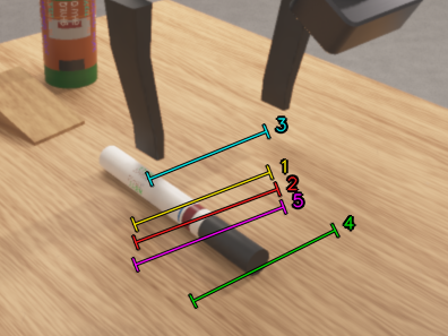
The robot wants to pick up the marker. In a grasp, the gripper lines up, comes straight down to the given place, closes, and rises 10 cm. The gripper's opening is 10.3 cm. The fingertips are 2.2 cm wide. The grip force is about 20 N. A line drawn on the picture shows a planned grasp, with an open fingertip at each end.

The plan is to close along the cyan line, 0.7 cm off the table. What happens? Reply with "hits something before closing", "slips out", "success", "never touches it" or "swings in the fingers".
hits something before closing
